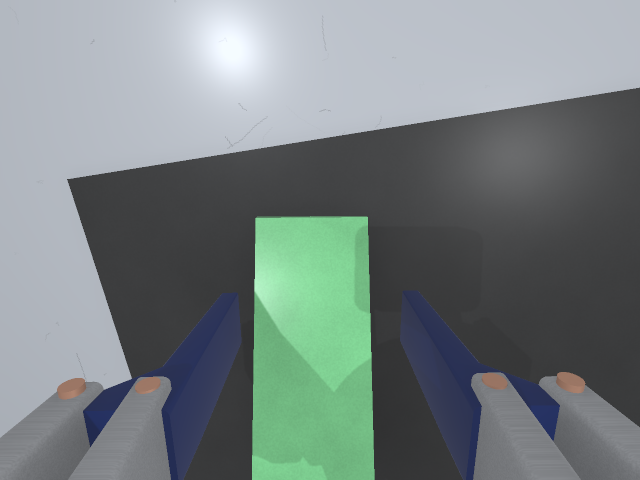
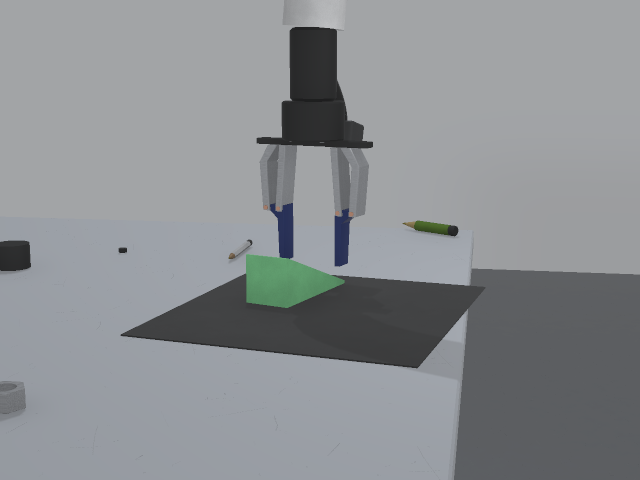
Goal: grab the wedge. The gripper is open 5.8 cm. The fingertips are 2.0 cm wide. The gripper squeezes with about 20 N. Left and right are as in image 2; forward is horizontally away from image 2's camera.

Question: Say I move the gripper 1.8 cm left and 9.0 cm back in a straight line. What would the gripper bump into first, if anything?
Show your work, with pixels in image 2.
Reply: Path of the gripper's tip: (313, 261) to (293, 281)
Height above the table: 2.7 cm to 2.7 cm
After 2.2 cm, a finger hits the wedge at (276, 264).
Answer: The wedge
